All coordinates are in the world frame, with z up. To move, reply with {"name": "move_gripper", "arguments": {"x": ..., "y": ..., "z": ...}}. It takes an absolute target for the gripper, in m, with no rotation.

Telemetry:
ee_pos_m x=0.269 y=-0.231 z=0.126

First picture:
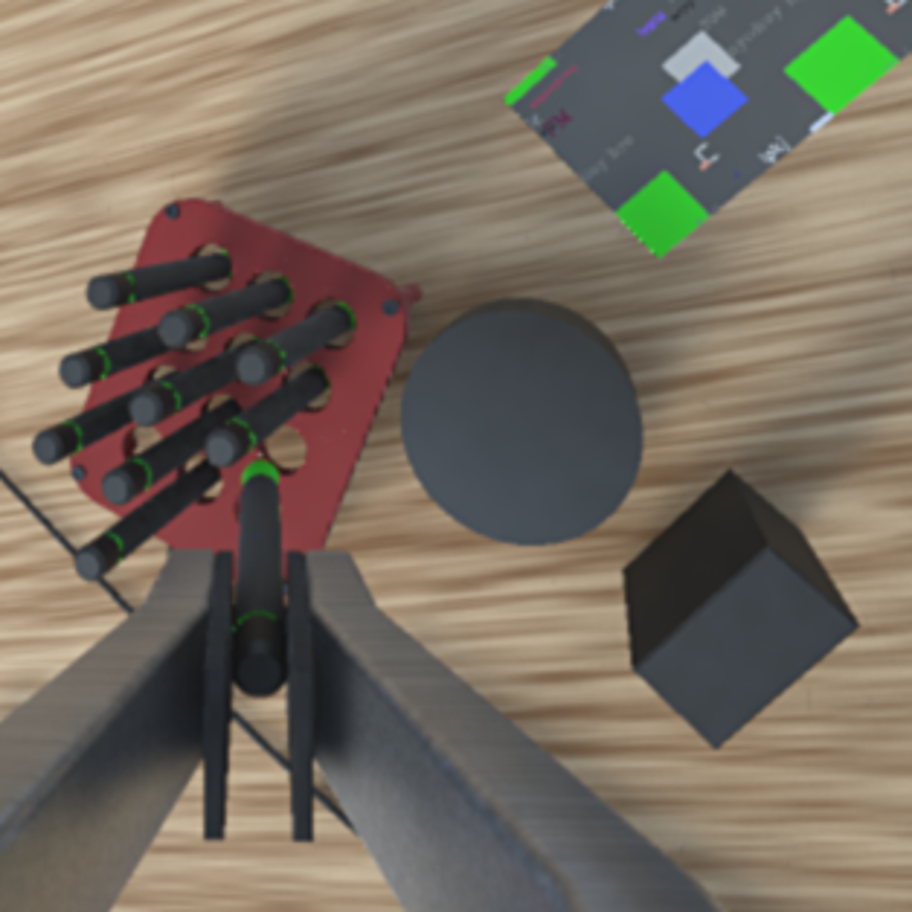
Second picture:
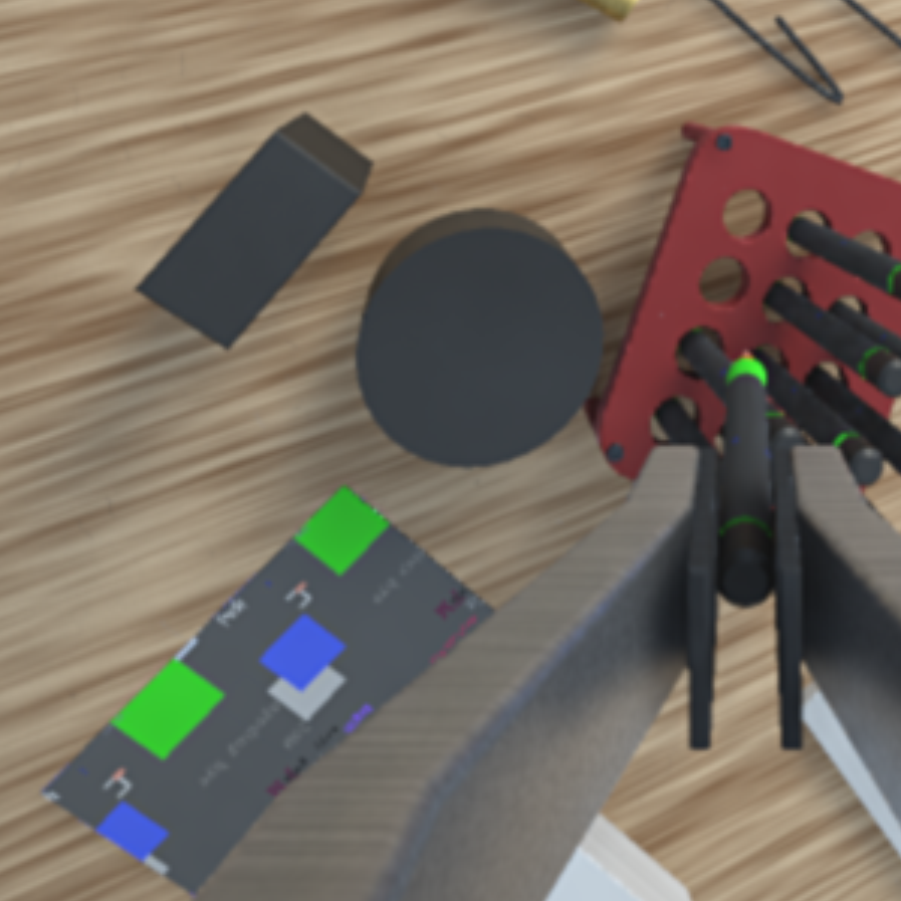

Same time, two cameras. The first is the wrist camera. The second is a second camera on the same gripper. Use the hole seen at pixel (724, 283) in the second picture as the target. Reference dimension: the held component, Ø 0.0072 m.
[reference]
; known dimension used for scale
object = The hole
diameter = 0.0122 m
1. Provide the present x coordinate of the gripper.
0.269
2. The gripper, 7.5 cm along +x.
{"name": "move_gripper", "arguments": {"x": 0.344, "y": -0.231, "z": 0.126}}
